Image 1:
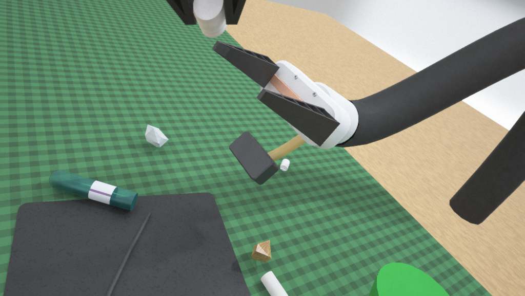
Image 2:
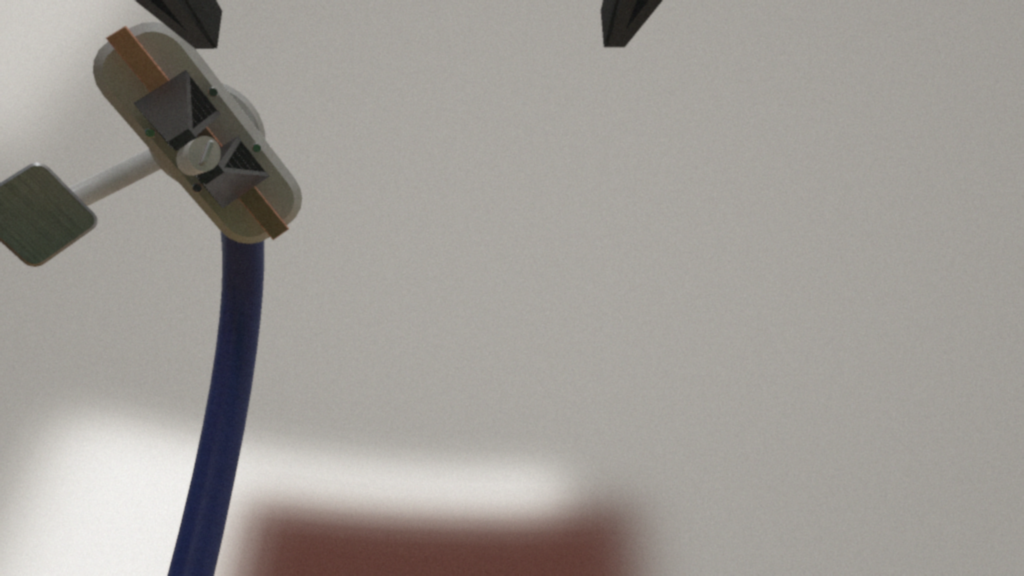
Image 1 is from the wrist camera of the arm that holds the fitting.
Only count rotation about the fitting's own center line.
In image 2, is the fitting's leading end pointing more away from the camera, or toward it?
Toward
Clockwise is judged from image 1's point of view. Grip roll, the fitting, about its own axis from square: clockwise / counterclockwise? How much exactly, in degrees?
Clockwise, 31°
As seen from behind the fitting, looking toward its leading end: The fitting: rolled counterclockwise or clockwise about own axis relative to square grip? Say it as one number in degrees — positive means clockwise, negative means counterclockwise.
31
